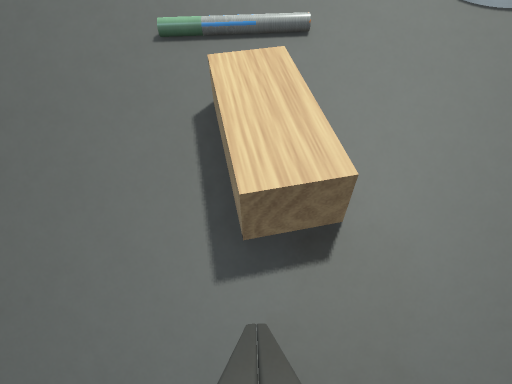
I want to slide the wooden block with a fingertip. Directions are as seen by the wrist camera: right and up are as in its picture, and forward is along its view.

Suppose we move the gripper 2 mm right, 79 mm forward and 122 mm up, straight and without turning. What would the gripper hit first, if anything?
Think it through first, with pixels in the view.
Path of the gripper's tip: (256, 328) to (259, 57)
Height above the table: 26 mm to 44 mm
After 51 mm, a finger hits the wooden block at (252, 193).
Answer: The wooden block
